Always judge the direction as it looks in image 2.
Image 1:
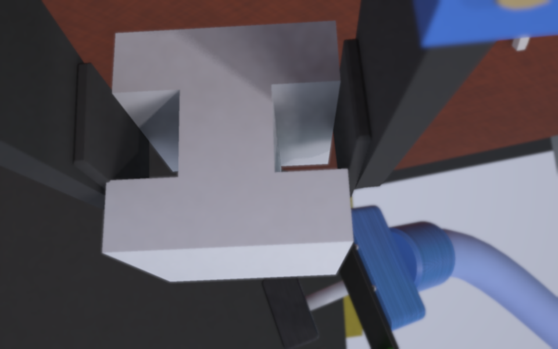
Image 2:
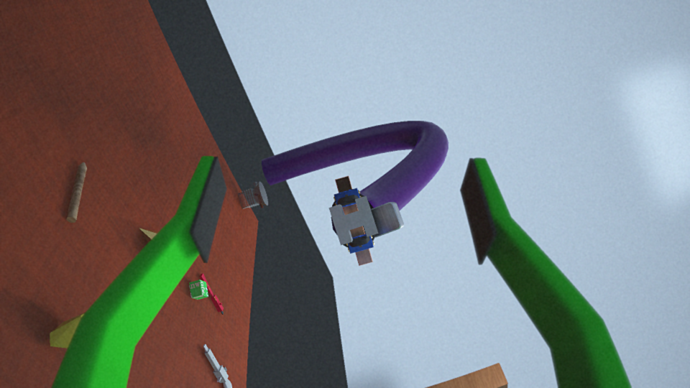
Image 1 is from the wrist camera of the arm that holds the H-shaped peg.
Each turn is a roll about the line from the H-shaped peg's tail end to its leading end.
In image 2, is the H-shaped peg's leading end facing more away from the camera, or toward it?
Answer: toward
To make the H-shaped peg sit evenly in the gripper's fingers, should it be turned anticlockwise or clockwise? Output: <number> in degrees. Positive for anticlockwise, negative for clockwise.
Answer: -2
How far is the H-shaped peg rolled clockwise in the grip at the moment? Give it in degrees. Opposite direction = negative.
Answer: -2
